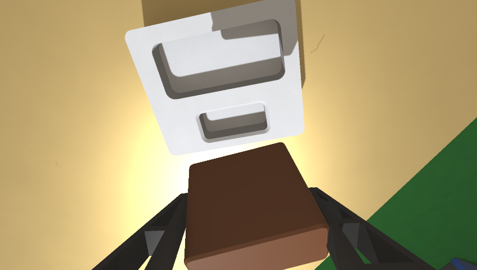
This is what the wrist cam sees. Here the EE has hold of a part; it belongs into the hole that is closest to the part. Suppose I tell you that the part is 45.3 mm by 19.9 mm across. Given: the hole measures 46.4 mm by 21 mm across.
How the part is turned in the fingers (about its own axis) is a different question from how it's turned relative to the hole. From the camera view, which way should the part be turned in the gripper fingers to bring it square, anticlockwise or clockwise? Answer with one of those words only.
clockwise

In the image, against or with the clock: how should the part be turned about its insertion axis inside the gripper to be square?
with the clock

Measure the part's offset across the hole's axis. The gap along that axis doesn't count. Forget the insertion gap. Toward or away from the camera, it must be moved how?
Away from the camera

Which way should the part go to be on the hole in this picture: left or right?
left

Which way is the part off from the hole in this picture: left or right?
right

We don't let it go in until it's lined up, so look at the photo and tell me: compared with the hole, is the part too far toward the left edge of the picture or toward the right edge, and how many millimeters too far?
Toward the right edge, 4.4 mm

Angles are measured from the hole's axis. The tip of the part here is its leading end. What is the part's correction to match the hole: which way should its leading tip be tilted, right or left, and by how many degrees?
Right, 8 degrees

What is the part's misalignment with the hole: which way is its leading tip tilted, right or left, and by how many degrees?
Left, 8 degrees

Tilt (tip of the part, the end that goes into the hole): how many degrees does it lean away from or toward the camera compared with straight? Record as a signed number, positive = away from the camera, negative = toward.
-5°
